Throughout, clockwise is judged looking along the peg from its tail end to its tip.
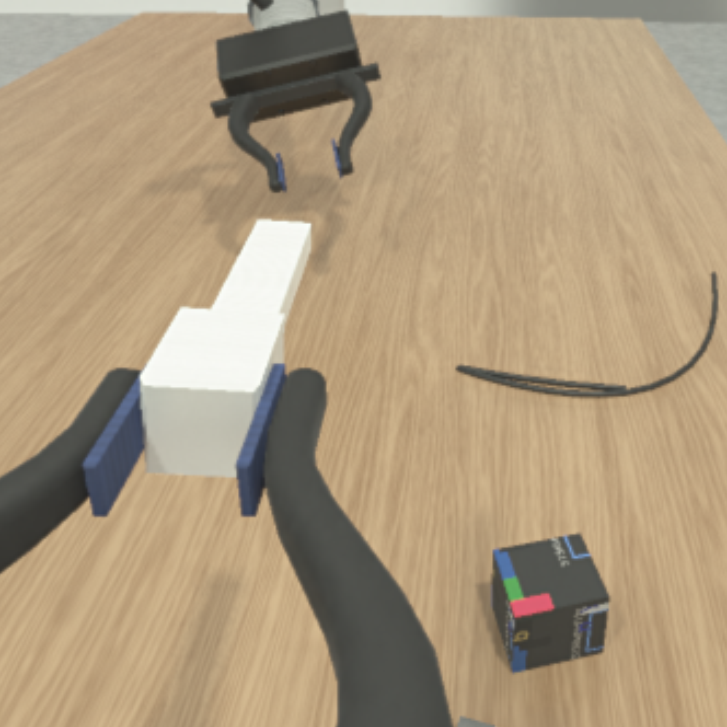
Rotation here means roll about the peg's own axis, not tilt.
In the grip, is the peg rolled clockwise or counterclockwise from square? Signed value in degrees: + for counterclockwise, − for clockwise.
-5
